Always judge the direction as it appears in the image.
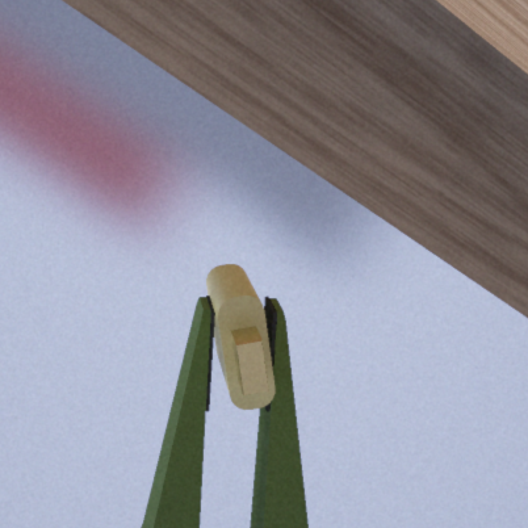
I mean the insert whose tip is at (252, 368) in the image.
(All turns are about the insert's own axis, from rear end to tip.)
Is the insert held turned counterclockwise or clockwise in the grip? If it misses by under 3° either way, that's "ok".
Counterclockwise
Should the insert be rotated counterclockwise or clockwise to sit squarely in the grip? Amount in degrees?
Clockwise, 11°
